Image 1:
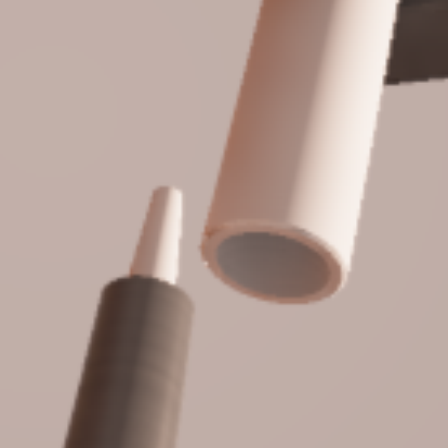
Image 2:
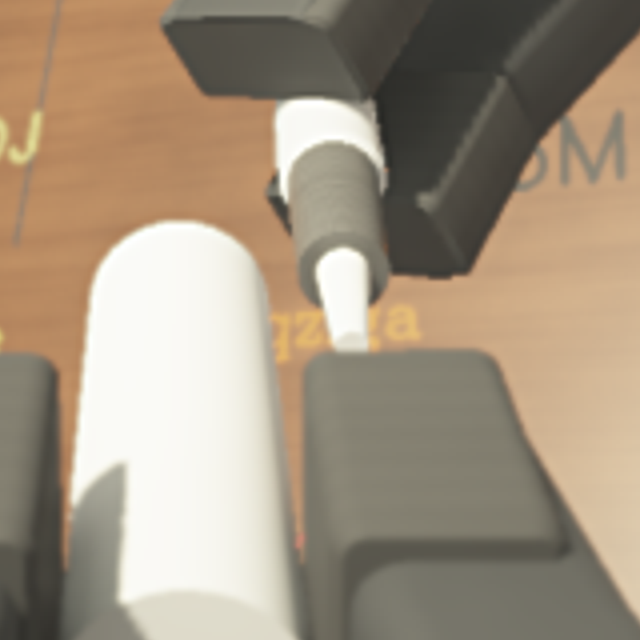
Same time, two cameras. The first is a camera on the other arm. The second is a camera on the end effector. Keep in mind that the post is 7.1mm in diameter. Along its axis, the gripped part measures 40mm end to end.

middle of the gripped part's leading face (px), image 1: (272, 265)
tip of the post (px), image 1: (167, 195)
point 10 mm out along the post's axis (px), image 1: (187, 92)
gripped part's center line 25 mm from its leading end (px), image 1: (325, 17)
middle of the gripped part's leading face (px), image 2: (180, 305)
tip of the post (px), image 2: (351, 345)
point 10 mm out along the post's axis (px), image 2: (362, 436)
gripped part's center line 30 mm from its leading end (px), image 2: (183, 573)
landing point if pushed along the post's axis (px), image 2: (180, 294)
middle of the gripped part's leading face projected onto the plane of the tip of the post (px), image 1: (270, 280)
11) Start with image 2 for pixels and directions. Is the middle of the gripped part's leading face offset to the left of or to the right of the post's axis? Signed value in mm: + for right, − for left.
-10.8
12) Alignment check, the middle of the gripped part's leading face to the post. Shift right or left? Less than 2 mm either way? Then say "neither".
right
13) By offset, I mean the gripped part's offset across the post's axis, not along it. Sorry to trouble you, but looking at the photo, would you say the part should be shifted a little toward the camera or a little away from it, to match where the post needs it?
away
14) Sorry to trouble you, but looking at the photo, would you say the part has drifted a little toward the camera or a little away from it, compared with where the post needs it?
toward
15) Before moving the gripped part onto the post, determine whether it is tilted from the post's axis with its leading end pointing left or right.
left
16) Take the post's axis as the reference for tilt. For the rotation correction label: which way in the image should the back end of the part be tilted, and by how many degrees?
Left, 2°
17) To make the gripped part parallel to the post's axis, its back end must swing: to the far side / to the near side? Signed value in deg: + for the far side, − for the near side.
6
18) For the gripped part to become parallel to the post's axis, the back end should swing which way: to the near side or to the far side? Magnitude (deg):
far side, 6°
